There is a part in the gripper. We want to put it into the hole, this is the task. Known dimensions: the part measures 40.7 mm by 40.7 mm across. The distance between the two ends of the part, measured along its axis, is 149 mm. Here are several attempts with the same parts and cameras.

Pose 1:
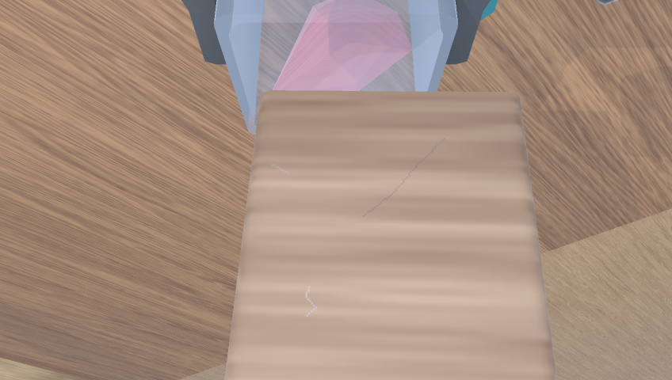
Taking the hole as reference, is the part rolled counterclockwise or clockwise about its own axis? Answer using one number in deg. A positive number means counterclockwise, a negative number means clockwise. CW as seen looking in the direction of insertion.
3

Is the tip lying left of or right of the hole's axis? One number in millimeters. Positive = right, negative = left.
9.9

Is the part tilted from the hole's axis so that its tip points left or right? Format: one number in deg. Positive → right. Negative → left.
2

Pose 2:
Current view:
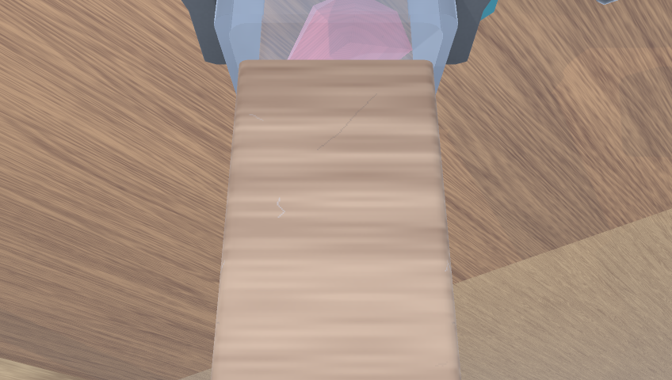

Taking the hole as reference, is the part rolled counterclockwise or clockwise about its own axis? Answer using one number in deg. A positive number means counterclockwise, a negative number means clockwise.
0

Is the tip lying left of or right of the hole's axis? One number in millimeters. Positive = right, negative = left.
0.0

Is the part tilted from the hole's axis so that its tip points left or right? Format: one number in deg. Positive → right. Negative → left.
0

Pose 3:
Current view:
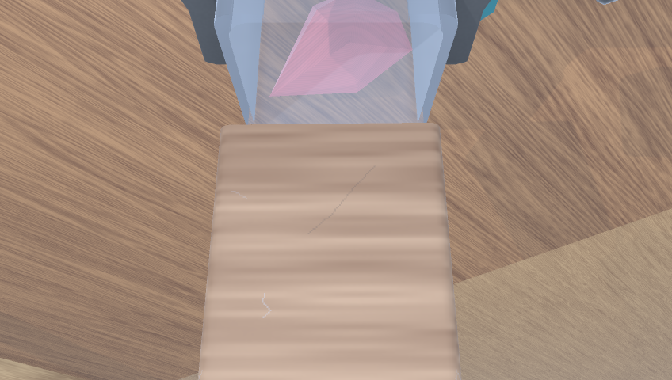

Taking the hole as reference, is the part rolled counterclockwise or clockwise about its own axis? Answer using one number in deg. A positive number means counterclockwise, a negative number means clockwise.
1

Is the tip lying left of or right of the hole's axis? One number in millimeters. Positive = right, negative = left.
-0.8

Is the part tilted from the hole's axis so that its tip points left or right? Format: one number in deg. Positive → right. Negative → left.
0

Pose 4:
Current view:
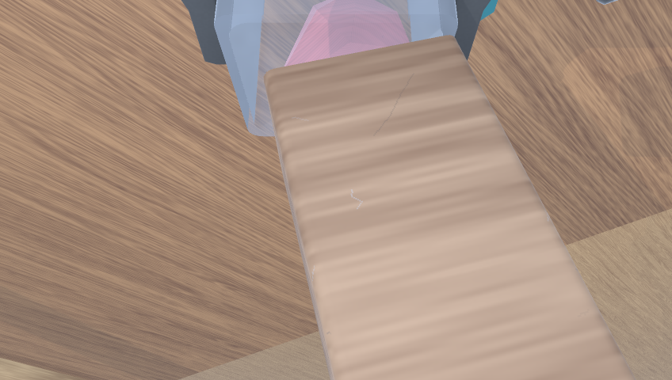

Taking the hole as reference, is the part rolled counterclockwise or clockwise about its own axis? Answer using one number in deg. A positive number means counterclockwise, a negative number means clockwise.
0

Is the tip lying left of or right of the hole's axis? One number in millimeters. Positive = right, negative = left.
5.6

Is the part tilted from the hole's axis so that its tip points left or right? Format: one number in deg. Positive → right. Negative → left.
-14

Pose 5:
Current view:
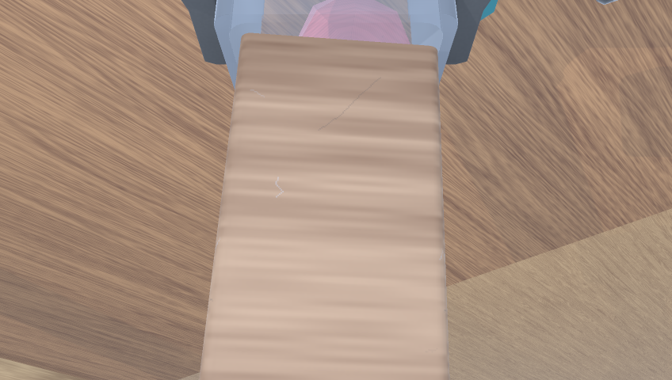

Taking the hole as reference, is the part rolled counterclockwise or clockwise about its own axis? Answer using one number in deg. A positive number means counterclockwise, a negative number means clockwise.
-4

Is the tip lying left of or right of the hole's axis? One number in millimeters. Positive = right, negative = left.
-0.3

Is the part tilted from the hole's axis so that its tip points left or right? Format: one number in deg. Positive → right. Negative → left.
2
